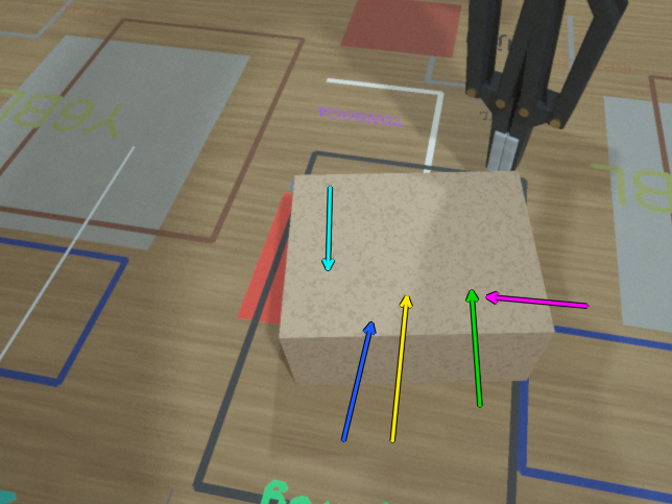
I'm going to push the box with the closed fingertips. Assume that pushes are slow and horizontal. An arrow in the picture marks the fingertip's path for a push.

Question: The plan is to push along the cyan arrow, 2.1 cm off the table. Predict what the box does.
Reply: It slides, and turns counterclockwise by about 30° (seen from above).
